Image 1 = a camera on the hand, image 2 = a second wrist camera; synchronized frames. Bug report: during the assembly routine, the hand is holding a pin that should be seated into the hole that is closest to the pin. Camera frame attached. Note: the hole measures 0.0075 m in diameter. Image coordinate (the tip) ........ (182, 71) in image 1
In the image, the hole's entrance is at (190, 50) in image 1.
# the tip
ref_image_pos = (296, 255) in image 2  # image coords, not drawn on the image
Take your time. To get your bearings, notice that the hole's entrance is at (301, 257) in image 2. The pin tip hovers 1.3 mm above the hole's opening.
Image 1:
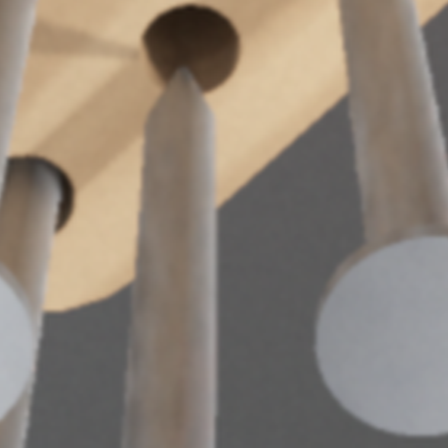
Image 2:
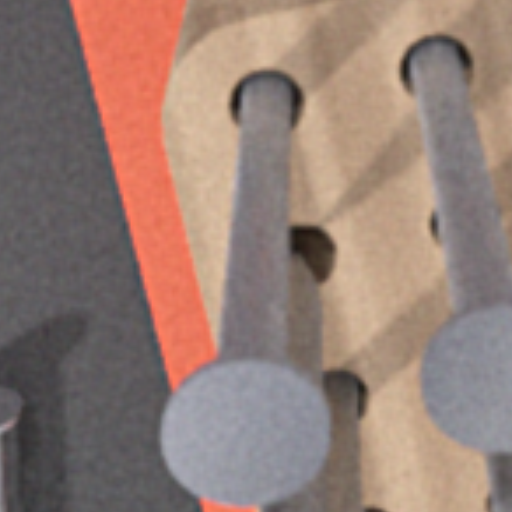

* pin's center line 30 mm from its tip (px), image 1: (172, 338)
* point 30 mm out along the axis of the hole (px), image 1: (181, 307)
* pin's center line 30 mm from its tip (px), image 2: (292, 456)
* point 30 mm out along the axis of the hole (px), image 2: (300, 455)
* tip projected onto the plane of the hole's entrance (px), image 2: (296, 248)
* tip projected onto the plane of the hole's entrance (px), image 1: (182, 62)
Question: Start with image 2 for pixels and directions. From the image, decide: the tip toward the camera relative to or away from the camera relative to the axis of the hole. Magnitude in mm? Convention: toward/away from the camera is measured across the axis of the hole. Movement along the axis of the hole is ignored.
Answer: toward, 0.9 mm
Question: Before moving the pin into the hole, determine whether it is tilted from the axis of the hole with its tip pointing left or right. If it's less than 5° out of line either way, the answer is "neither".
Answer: neither
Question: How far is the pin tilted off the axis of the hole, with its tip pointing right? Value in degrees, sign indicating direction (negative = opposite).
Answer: 0
